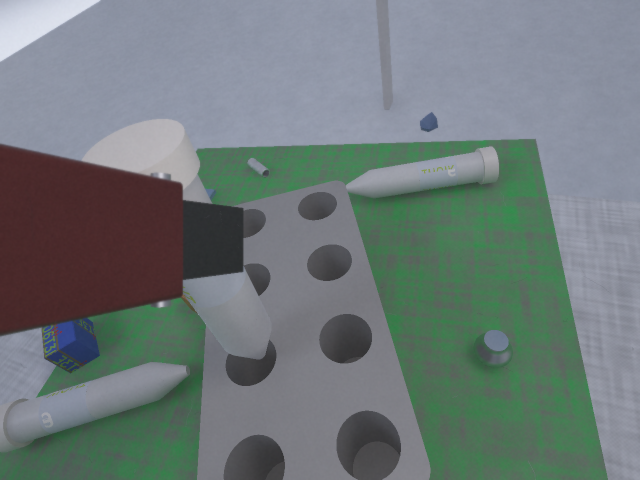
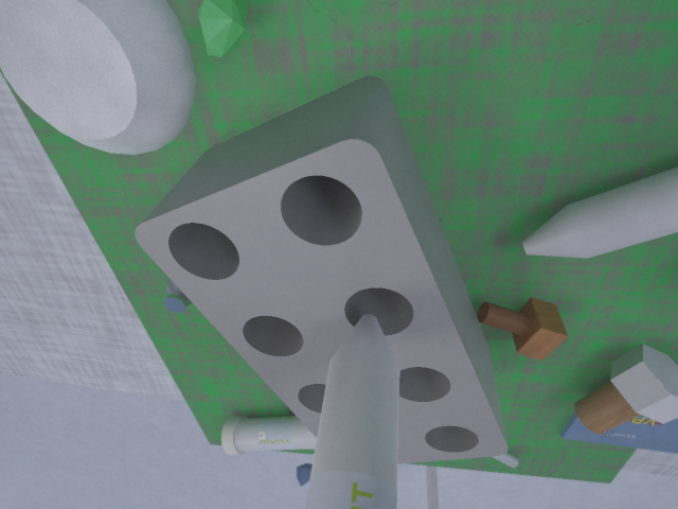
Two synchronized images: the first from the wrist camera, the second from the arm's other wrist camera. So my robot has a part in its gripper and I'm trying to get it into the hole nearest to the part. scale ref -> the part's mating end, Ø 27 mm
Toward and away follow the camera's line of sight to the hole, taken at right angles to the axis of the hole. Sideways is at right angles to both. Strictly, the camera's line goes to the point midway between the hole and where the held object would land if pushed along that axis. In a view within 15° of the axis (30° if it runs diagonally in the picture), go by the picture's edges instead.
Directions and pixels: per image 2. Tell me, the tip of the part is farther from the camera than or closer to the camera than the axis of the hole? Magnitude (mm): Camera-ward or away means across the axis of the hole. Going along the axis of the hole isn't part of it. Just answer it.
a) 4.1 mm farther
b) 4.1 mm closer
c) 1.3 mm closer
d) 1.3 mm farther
a
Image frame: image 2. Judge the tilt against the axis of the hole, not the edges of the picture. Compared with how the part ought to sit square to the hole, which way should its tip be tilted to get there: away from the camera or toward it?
Away from the camera
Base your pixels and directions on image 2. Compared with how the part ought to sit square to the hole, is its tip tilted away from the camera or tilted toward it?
Toward it
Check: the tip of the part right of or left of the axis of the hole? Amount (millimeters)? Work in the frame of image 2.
Left, 3.8 mm
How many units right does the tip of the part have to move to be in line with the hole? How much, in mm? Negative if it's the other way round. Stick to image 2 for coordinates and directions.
+3.8
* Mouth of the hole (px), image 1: (250, 359)
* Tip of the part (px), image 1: (259, 353)
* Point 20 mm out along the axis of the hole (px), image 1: (238, 343)
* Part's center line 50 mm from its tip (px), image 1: (228, 302)
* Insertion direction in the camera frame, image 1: [0.19, 0.64, 0.75]
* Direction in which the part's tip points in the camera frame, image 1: [0.18, 0.68, 0.71]
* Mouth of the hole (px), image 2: (378, 313)
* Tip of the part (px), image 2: (369, 319)
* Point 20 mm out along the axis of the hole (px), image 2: (375, 351)
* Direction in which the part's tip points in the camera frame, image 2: [0.13, -0.67, 0.73]
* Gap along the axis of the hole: 0.3 mm
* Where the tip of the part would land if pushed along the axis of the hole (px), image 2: (369, 318)
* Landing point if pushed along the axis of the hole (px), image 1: (259, 354)
